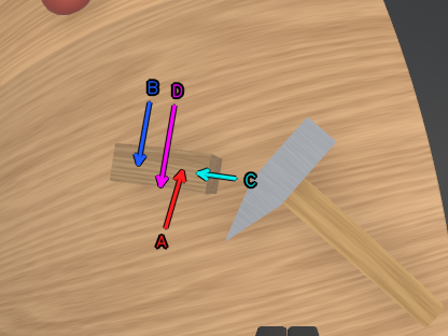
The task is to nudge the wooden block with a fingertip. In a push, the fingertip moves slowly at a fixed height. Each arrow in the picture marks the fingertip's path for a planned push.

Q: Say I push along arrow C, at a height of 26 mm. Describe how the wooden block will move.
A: It slides along with almost no turn.
